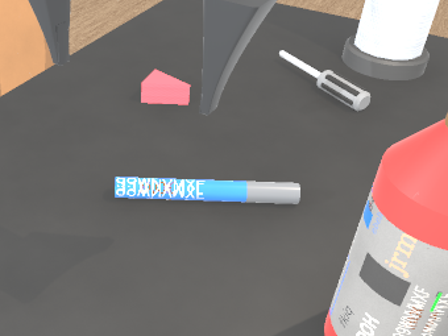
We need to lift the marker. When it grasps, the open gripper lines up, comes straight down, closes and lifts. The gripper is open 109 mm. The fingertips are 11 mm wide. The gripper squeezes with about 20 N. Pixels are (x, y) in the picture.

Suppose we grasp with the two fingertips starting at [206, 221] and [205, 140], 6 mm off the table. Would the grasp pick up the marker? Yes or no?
Yes
